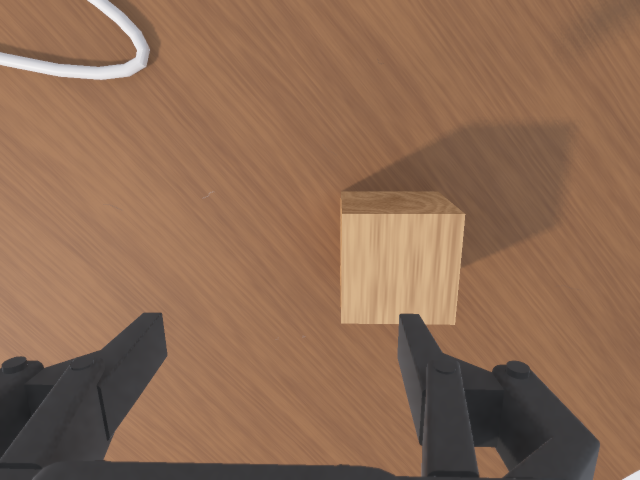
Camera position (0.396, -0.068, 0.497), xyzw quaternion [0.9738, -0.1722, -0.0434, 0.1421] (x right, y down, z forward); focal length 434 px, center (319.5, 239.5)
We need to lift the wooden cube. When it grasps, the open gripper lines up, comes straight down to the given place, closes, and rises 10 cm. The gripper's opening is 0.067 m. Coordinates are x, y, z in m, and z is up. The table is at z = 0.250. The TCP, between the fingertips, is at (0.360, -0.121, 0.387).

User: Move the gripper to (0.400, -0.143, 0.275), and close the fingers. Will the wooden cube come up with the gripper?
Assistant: Yes.

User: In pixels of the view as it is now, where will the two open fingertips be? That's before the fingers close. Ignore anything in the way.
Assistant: (327, 243) and (453, 243)
